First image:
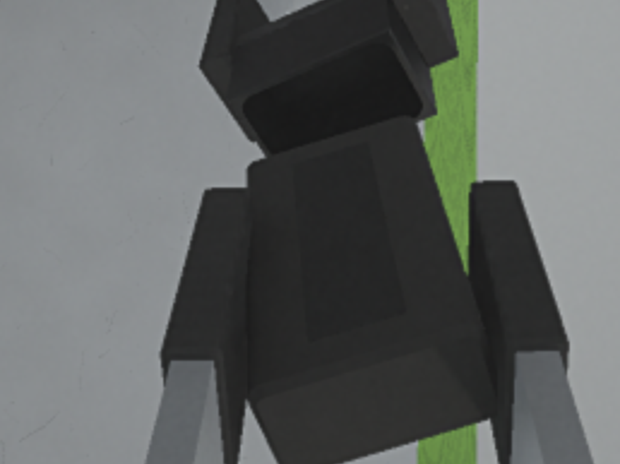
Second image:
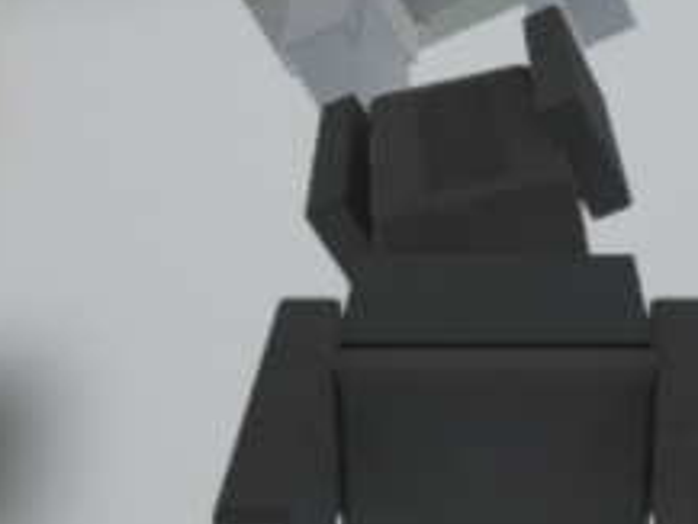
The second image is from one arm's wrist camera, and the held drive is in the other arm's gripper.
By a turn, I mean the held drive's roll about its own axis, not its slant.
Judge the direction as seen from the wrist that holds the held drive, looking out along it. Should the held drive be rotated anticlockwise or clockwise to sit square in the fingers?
clockwise

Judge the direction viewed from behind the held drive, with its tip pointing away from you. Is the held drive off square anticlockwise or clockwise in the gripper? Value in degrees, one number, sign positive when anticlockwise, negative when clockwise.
14

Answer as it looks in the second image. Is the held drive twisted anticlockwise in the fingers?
no
